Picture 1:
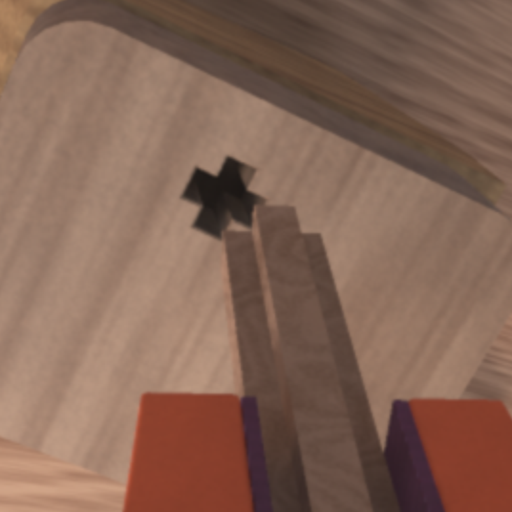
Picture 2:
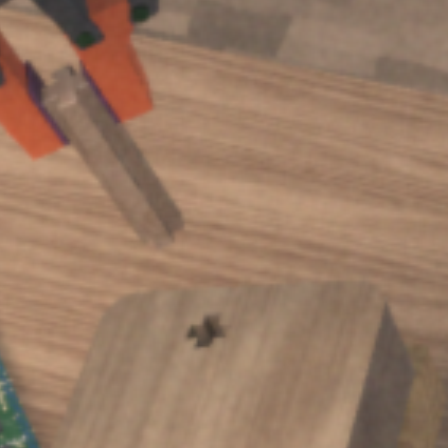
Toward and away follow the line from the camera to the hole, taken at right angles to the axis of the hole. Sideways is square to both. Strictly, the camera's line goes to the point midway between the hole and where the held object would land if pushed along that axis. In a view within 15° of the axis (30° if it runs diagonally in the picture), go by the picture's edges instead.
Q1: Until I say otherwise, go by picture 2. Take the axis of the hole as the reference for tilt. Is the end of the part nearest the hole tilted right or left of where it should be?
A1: right
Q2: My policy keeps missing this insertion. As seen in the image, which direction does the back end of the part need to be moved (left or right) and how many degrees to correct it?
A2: Right, 4 degrees
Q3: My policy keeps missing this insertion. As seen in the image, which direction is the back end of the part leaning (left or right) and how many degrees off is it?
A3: Left, 4 degrees
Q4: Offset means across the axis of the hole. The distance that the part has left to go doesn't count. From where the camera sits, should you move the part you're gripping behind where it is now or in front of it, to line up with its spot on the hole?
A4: In front
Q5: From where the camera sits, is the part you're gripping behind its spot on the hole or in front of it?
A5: Behind
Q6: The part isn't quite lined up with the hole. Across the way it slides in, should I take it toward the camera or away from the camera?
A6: toward
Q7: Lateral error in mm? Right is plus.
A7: 3 mm
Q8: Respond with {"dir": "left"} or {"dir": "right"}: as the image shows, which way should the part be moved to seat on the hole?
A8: {"dir": "left"}
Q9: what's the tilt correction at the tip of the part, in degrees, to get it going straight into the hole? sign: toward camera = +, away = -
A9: +9°
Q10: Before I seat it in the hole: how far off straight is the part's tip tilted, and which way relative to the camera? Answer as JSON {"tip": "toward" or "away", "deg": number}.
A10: {"tip": "away", "deg": 9}
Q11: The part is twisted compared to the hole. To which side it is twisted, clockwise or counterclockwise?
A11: Counterclockwise
